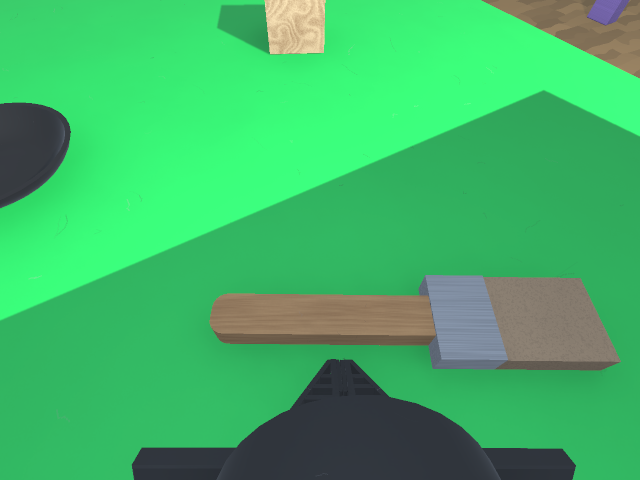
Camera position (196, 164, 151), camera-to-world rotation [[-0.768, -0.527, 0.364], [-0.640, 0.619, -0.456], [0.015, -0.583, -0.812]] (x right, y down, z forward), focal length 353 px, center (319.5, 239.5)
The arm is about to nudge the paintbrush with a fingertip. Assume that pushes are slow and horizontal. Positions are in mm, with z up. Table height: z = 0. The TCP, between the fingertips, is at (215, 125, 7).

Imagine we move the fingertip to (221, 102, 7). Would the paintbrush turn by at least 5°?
Yes.

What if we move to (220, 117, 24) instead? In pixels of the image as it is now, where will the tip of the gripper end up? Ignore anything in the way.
(345, 325)

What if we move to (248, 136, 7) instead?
(261, 333)
